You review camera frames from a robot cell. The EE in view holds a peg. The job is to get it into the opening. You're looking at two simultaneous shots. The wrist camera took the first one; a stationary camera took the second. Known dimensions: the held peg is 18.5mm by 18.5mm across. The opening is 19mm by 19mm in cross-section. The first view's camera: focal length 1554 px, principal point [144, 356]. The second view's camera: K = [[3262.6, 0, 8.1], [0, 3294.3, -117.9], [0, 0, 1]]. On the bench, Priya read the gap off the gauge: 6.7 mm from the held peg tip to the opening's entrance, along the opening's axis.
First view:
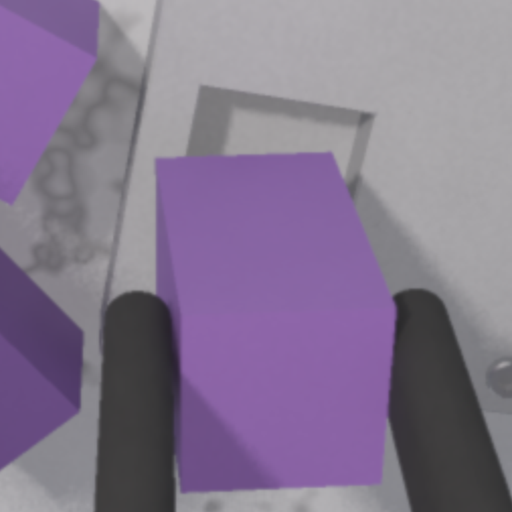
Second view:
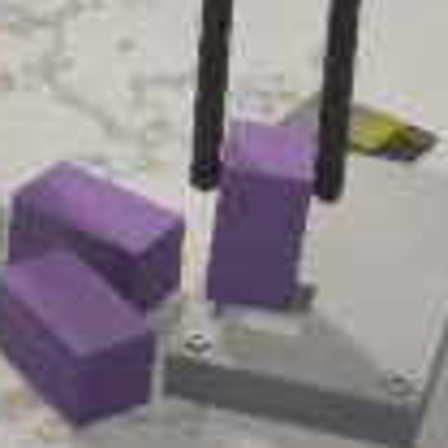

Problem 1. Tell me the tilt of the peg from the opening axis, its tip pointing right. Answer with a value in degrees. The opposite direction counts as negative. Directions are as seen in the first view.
-3
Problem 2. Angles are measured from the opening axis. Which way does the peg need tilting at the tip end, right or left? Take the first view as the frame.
Right
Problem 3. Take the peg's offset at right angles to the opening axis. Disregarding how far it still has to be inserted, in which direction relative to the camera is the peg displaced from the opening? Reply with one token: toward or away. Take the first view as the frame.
away
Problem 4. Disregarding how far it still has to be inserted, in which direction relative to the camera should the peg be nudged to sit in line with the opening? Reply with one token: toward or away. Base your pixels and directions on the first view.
toward
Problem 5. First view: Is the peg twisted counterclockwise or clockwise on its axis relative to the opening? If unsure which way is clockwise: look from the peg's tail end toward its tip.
counterclockwise
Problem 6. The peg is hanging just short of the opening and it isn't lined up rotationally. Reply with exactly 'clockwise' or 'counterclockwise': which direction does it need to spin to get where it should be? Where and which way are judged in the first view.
clockwise
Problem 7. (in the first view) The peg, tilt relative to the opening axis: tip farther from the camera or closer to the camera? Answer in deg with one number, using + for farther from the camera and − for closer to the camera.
-1
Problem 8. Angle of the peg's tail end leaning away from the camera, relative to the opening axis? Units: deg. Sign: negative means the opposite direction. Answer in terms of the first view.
1
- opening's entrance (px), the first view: [270, 183]
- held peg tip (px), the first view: [242, 234]
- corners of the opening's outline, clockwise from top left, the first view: [202, 88], [375, 116], [335, 272], [170, 247]
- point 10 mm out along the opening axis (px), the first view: [278, 222]
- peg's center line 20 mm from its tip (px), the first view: [265, 327]
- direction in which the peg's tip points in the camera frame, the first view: [-0.06, -0.51, 0.86]
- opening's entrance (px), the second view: [264, 301]
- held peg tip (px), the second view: [249, 281]
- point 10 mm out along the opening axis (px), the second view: [268, 262]
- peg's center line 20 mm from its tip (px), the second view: [262, 203]
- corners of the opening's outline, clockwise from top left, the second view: [231, 267], [318, 286], [298, 336], [210, 317]
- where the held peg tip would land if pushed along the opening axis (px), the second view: [247, 308]
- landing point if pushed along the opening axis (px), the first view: [238, 208]
